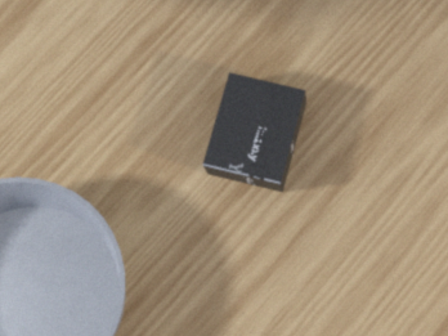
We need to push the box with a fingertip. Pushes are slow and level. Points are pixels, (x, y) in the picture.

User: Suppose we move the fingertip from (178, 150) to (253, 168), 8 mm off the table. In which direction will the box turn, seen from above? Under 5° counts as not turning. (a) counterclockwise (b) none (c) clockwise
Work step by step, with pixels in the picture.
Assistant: In the picture, it goes mostly right.
The center of mass is at (256, 132).
The push's line passes below the center of mass.
Pushing right, below the center of mass, turns it counterclockwise.
Answer: a
